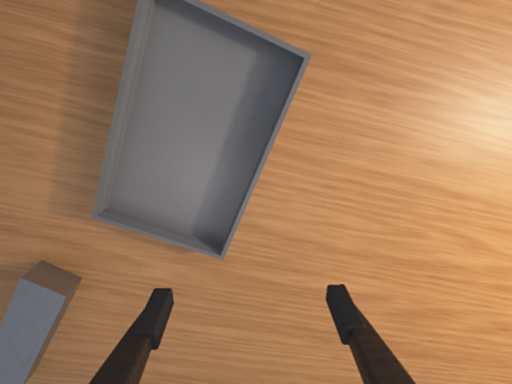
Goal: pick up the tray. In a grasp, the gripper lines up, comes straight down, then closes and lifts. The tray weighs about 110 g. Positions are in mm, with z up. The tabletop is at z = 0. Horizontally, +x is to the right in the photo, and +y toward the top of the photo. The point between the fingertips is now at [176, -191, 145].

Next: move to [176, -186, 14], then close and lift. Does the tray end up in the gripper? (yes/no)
yes

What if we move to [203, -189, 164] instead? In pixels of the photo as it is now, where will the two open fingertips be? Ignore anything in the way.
[231, 326] and [408, 321]

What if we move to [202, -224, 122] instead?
[236, 309] and [354, 306]
